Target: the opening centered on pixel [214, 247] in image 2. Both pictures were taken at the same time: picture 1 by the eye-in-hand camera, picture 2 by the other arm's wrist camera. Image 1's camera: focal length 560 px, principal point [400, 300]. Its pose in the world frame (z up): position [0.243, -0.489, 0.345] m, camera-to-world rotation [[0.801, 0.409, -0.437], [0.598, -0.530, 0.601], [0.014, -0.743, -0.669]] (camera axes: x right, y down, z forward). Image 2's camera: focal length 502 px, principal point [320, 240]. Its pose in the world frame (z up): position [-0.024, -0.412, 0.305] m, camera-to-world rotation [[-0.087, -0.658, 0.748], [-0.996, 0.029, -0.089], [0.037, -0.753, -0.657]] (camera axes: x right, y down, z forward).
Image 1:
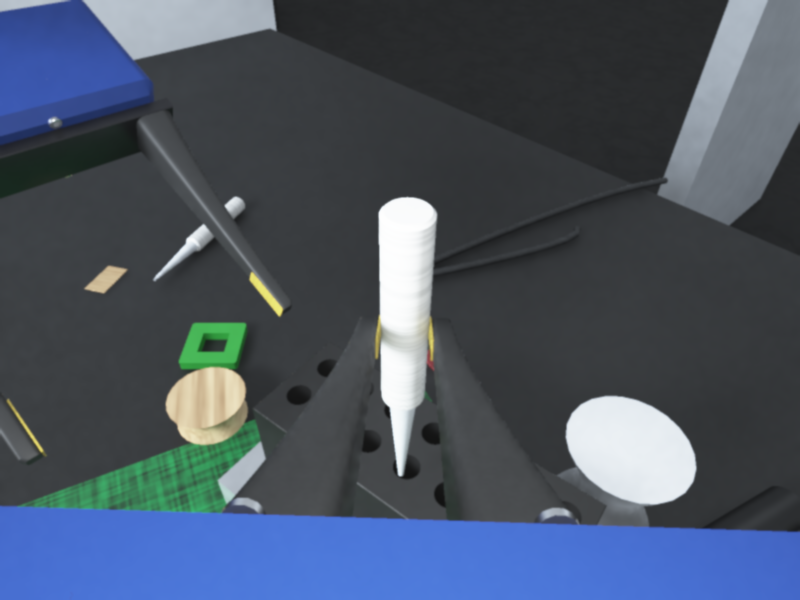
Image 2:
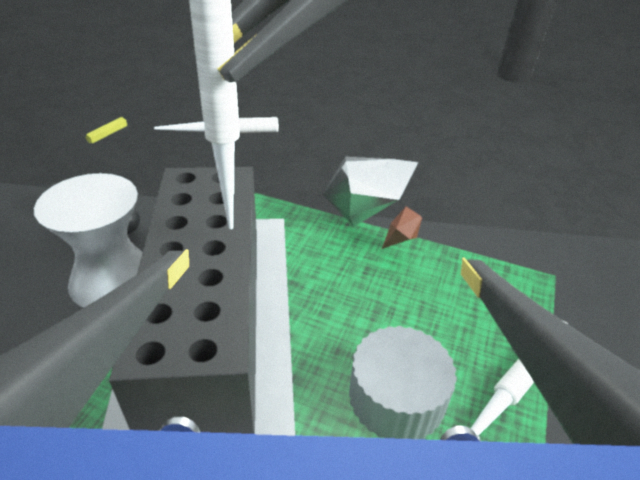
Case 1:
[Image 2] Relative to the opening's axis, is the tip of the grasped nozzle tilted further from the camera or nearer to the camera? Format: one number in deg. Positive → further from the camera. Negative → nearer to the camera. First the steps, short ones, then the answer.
If it were straight, the grasped nozzle would be seen about 51° from end-on
It's seen about 51° from end-on
Its upper end leans 51 - 51 = 0°
=> 0
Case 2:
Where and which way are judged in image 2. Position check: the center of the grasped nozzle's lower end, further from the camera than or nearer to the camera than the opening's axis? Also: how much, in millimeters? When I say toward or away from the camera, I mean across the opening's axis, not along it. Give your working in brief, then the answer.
Image 2: tip at [230, 227], opening at [214, 247]
Image 1: tip at [400, 473], opening at [406, 466]
Let g be the gap along the axis, d the offset away from image 2's camera, and s the offset to the right in image 2
s ≈ 9.5 mm
In image 2 it looks 8.9 mm out along the axis: 0.75 g + 0.66 d - 0.02 s = 8.9
In image 1 it looks -2.2 mm across the axis (right is positive): 0.9 d - 0.44 s = -2.2
Solving: g = 10.2 mm, d = 2.2 mm
=> further, 2.2 mm
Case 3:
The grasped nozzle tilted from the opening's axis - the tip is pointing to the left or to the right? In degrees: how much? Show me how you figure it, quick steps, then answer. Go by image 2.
Tip at [230, 227]
50 mm back along its center line: [222, 139]
If it were straight, that would be at [221, 140]
The difference has a component of 1.0 px to the right
At about 2.31 px/mm, that's 1.0 / 2.31 = 0.4 mm
Its upper end leans asin(0.4 / 50) = 0° that way
=> 0°
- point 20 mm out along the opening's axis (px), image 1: [407, 439]
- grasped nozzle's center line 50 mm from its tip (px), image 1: [403, 397]
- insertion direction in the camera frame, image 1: [-0.01, 0.74, 0.67]
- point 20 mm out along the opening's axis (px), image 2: [209, 217]
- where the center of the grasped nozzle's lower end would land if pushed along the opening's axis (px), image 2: [232, 242]
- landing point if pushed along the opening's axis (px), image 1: [400, 486]
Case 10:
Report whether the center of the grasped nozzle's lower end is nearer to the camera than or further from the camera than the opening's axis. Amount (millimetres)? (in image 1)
nearer, 9.5 mm
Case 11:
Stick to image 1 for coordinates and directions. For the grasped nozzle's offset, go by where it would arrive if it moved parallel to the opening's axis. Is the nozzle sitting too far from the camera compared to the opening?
No
